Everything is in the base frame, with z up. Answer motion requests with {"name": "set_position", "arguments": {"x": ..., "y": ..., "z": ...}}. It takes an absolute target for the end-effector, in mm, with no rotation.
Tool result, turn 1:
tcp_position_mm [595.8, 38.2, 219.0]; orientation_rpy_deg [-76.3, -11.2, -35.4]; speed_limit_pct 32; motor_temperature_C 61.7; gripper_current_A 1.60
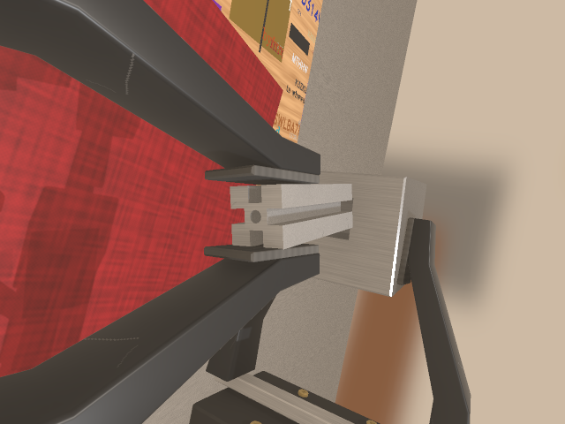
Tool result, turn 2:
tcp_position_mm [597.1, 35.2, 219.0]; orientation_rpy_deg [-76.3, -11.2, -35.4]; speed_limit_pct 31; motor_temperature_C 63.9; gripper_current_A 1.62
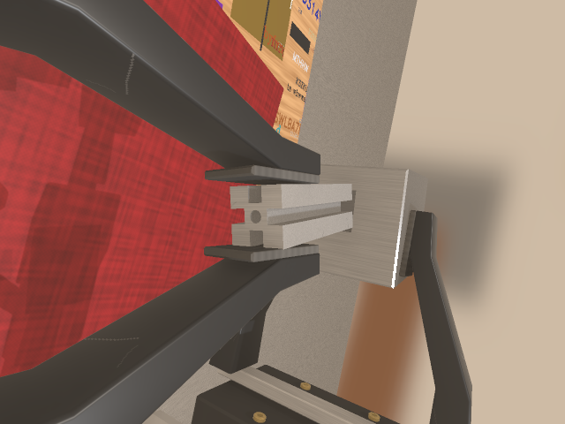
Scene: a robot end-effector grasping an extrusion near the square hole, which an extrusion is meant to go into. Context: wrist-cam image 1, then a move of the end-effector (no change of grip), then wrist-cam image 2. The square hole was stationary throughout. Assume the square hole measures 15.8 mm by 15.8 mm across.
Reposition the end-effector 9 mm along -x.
{"name": "set_position", "arguments": {"x": 588.1, "y": 35.2, "z": 219.0}}
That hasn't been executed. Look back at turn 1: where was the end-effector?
[595.8, 38.2, 219.0]
